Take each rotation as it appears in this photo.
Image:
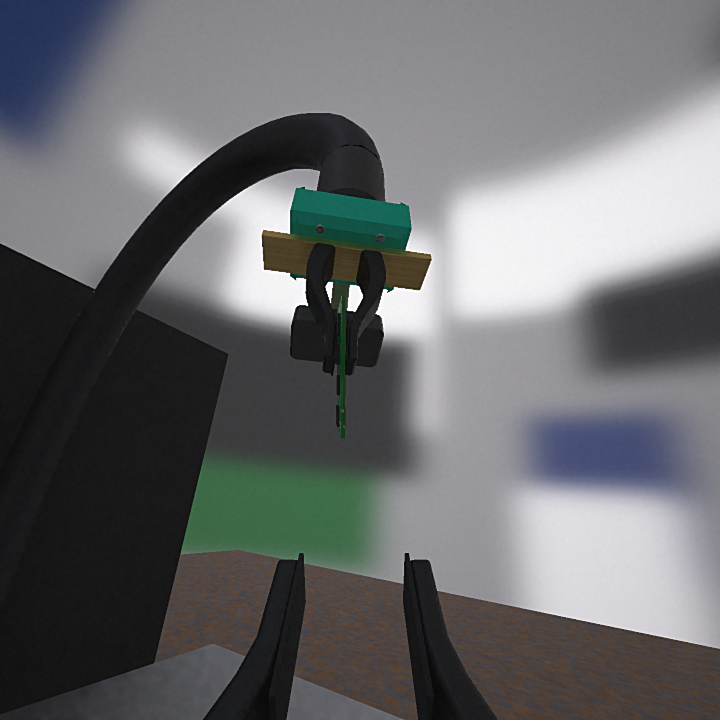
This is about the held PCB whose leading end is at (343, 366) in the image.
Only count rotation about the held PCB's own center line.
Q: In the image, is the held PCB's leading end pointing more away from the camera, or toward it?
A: Toward

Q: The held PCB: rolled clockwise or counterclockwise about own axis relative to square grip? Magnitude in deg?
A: 6° counterclockwise
